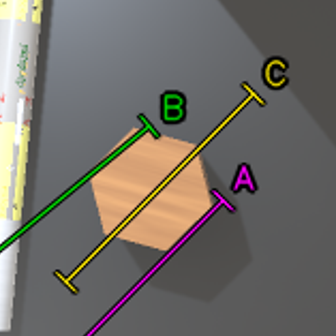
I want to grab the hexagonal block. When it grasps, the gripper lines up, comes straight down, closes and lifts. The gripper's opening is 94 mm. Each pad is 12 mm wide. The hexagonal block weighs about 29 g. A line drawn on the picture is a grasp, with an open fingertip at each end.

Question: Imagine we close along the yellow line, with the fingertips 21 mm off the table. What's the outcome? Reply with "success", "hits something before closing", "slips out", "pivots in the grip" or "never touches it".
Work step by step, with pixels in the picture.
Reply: Open fingertips: [66, 281] and [253, 94]
Way in: clear.
The fingers overlap it by 19 mm from their tips.
Width at the pads: 42 mm
Once gripped, the pads press on it head-on.
Weight: about 29 g
Center of mass: [154, 191], 0 mm horizontally from the middle of where it's gripped
The pads can hold that.
Answer: success
